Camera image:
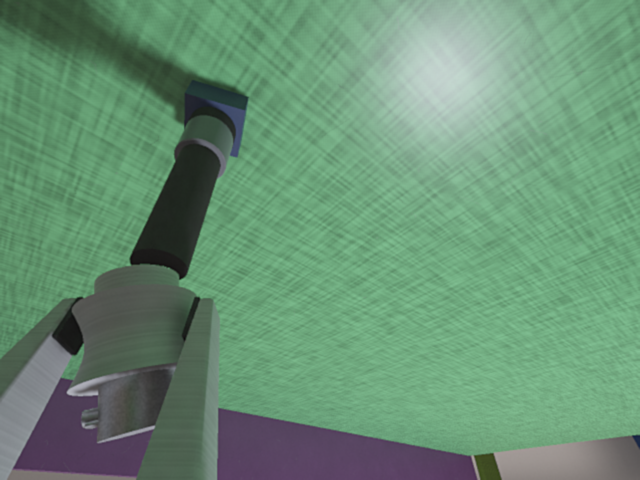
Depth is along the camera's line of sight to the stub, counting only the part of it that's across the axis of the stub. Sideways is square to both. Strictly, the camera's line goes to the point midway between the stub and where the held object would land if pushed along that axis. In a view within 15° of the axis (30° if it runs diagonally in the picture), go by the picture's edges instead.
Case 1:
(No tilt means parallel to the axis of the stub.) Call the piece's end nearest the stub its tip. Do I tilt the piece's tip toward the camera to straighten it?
No.
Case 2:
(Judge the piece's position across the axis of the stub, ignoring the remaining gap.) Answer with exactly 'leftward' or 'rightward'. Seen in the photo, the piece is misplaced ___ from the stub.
leftward
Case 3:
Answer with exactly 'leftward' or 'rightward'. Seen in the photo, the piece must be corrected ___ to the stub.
rightward
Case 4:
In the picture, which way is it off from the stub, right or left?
left
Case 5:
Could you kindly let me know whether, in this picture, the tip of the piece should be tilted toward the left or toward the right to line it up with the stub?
The tip should be tilted toward the right.
